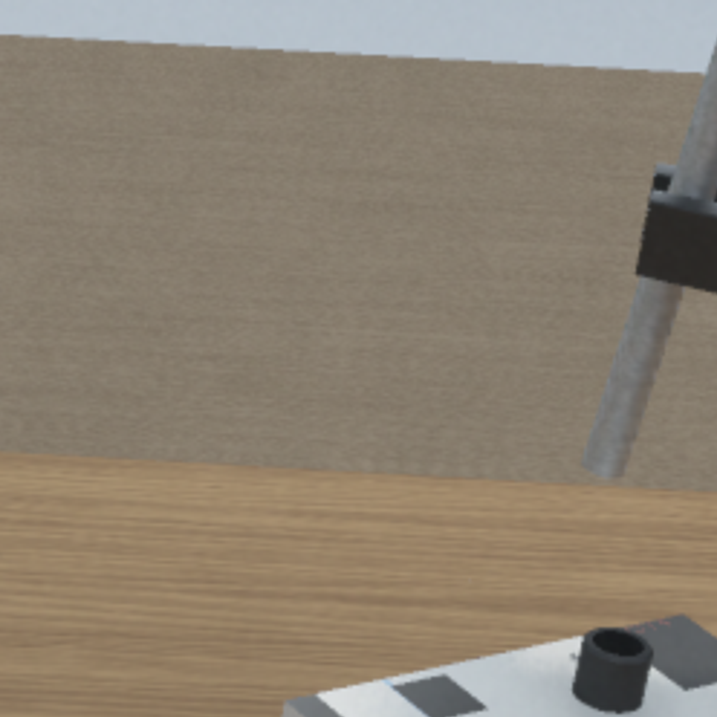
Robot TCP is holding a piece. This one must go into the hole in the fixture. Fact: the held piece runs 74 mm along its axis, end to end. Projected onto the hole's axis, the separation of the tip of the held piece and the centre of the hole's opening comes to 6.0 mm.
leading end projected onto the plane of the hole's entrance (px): x=594, y=507
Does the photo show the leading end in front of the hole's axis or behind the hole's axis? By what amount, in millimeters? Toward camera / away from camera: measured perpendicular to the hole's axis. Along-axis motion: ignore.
behind, 38 mm
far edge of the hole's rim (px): x=620, y=631
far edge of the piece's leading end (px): x=604, y=458
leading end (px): x=602, y=467
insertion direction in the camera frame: [-0.13, 0.90, 0.42]
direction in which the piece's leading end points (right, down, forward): [-0.23, 0.88, 0.43]
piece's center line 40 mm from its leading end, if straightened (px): x=660, y=192
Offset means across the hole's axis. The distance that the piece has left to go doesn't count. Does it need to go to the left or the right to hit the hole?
right
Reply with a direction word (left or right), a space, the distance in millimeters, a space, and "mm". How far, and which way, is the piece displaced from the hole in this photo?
left 7 mm
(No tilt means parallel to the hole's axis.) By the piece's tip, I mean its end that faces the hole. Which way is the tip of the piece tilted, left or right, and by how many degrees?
Left, 6 degrees
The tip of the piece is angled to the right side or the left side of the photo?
It is angled to the left side.
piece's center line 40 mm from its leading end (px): x=690, y=198
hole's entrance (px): x=618, y=643
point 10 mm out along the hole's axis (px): x=633, y=573
